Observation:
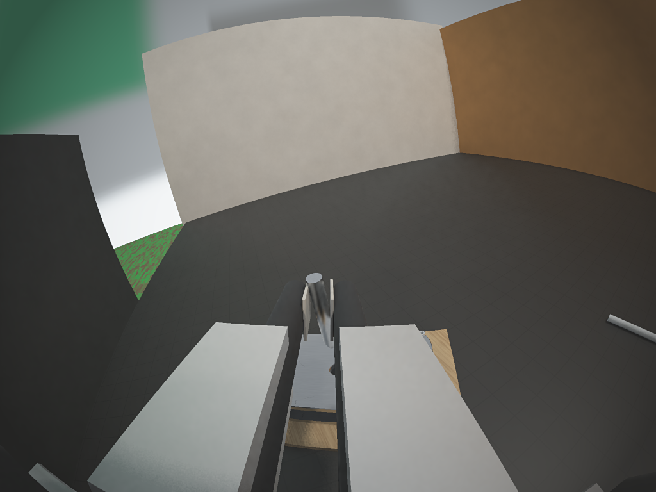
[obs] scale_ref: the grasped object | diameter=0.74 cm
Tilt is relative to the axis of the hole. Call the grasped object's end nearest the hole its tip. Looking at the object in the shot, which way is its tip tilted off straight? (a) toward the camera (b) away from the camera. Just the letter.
b
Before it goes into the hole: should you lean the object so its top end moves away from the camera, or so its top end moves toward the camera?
away
